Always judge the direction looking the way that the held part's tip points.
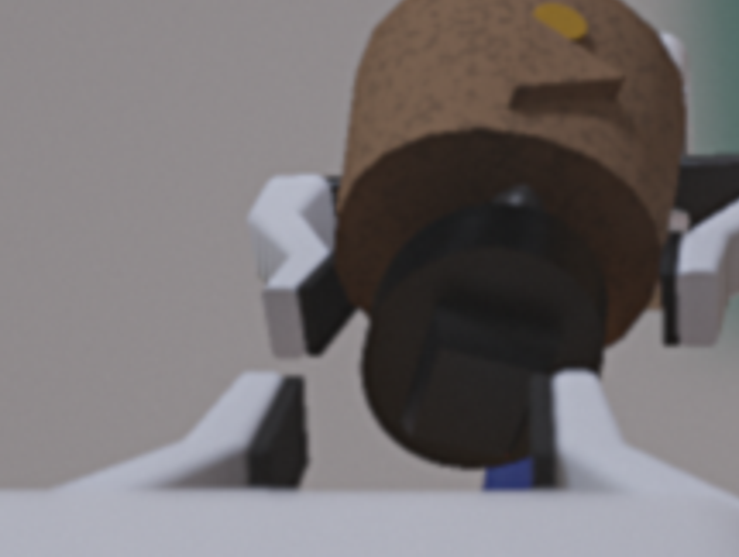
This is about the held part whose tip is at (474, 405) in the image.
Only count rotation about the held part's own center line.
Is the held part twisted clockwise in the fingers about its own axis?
no
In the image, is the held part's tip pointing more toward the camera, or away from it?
toward
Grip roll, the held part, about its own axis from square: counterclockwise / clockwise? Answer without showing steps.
counterclockwise
